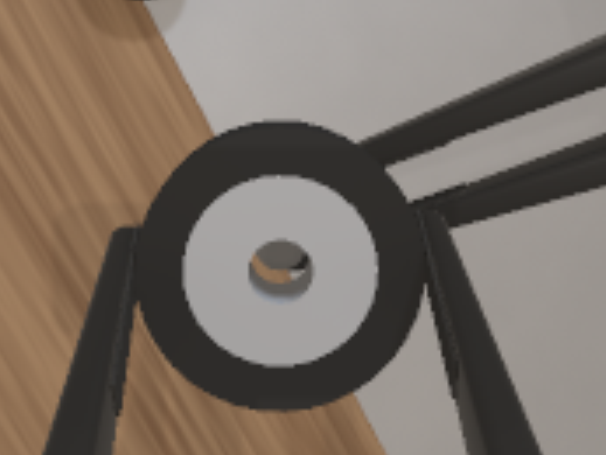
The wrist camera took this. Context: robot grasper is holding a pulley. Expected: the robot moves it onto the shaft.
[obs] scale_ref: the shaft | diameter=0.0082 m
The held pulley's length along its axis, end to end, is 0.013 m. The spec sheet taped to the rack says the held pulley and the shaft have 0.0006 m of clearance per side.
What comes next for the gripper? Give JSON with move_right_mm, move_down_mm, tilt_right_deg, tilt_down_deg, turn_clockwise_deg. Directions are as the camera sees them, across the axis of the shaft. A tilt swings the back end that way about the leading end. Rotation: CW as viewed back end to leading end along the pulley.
{"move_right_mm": 0.1, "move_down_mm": -0.4, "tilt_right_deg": 0, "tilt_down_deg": 0, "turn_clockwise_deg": 0}

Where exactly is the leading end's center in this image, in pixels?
(279, 253)

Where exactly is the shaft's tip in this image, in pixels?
(280, 247)

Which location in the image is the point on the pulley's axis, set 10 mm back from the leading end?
(280, 267)

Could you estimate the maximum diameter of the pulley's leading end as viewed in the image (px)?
268

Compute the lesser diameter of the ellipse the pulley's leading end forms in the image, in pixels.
261

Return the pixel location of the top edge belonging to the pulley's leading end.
(279, 120)

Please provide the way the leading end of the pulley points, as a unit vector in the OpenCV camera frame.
[-0.04, -0.13, 0.99]

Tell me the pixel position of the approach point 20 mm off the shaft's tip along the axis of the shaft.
(281, 275)

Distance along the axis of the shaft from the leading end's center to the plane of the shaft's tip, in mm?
Hard to tell from nearly end-on: about 0 to 9 mm. A look from the side would help.

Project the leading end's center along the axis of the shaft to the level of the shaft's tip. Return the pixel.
(279, 249)

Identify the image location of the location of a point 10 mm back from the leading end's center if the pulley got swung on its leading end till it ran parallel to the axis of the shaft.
(280, 267)
